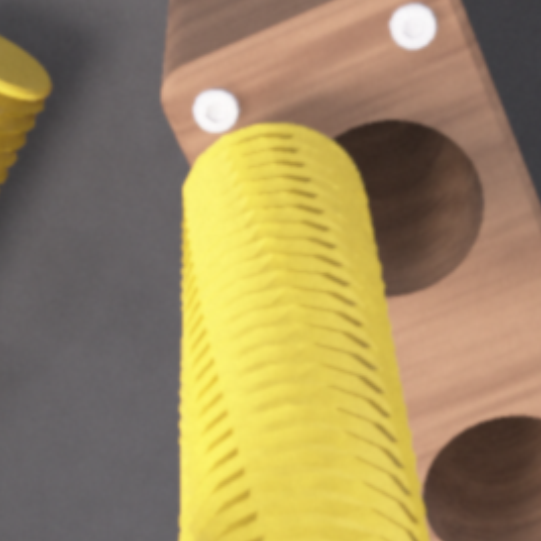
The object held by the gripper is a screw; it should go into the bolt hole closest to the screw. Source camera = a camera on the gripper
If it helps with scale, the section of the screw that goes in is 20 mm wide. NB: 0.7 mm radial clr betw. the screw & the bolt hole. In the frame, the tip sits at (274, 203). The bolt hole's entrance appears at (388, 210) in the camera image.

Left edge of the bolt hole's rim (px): (293, 224)
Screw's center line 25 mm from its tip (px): (284, 321)
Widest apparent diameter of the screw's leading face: 169 px
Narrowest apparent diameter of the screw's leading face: 151 px
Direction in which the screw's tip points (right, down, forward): [-0.02, -0.55, 0.84]
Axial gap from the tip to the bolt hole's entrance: 8.1 mm
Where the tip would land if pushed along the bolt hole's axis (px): (272, 175)

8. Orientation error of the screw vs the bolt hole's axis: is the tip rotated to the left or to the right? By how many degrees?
0°

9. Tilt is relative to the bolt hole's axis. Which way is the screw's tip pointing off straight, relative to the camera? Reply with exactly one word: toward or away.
toward

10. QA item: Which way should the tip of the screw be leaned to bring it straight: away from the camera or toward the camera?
The tip should be leaned 5° away from the camera.

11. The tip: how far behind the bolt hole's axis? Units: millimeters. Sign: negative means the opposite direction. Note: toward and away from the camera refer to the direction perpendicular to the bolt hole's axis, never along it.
-6.1

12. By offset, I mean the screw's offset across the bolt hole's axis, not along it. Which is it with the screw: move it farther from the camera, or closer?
Move it farther from the camera, 6.1 mm.
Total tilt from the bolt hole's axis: 5°
